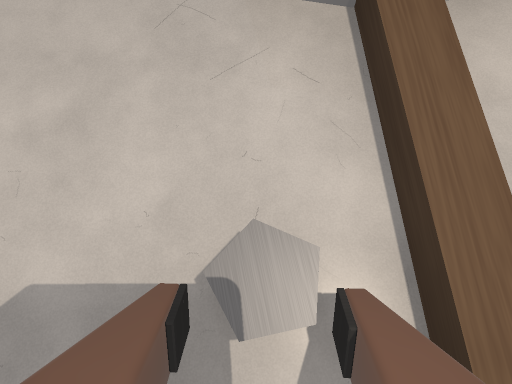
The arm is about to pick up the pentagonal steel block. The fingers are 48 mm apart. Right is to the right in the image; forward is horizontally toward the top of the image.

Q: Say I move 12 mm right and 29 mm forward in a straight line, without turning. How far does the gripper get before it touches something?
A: About 15 mm
